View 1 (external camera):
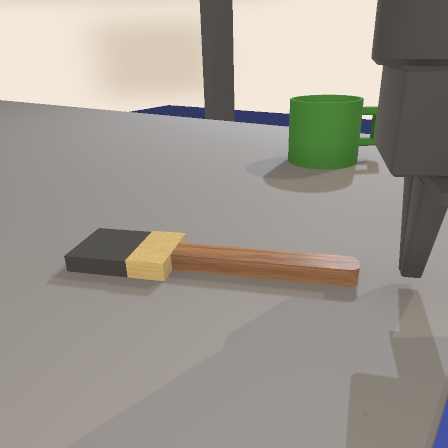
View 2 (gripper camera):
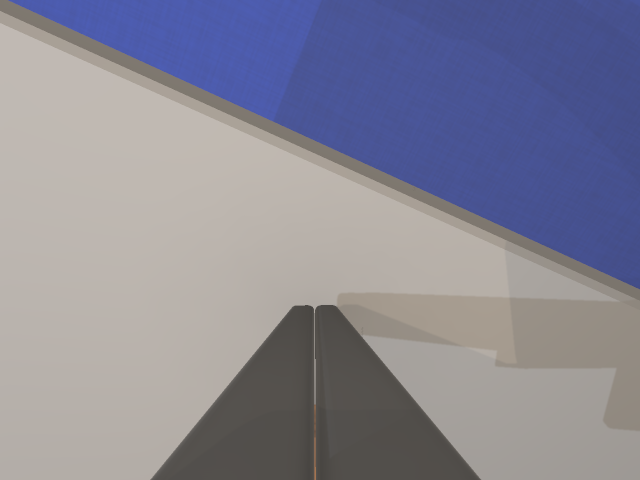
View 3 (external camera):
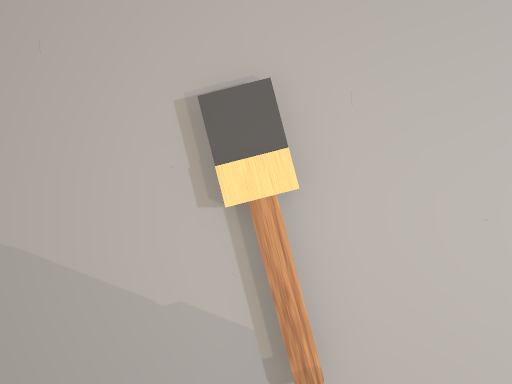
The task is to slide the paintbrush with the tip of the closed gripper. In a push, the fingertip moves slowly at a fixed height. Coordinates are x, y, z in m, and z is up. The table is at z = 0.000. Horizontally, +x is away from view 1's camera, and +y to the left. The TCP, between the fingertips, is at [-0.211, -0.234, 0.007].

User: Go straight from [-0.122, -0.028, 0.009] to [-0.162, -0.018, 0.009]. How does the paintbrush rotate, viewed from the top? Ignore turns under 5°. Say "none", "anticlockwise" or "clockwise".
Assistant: anticlockwise
